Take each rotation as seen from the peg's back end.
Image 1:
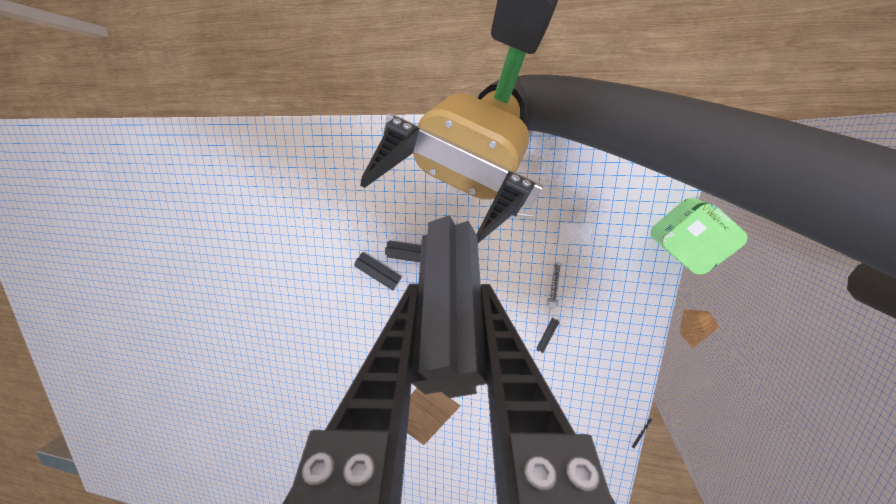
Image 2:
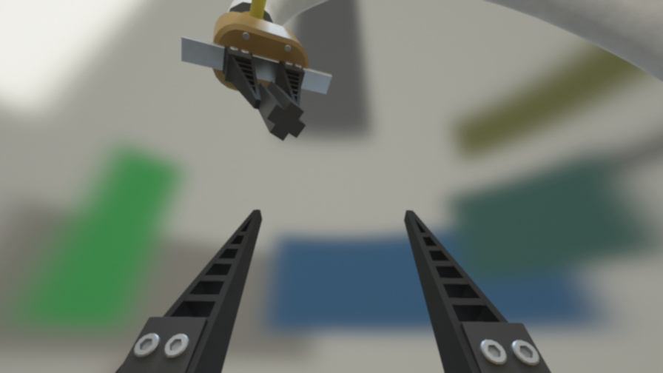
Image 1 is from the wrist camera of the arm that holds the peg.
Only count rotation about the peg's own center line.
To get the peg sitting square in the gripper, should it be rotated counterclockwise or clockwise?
clockwise
